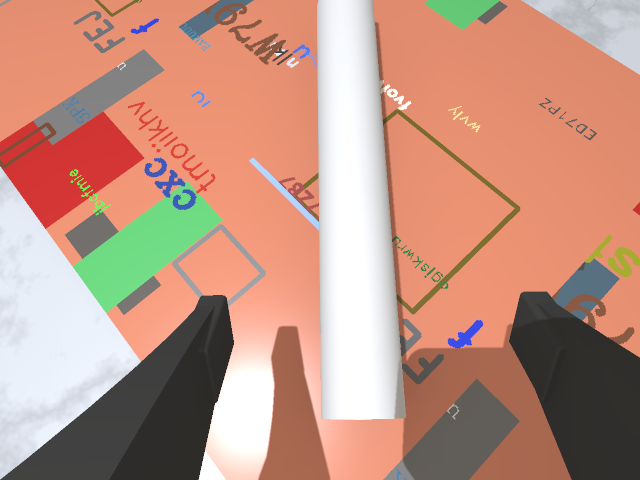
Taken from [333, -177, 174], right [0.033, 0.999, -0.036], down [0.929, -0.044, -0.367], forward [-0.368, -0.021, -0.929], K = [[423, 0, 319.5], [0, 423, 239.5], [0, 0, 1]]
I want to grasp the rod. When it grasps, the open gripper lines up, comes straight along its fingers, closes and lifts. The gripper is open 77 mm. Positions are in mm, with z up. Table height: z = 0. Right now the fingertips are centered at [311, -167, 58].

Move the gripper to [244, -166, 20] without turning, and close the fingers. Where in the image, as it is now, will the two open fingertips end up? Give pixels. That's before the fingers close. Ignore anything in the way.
[259, 179] and [445, 175]

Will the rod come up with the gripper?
Yes
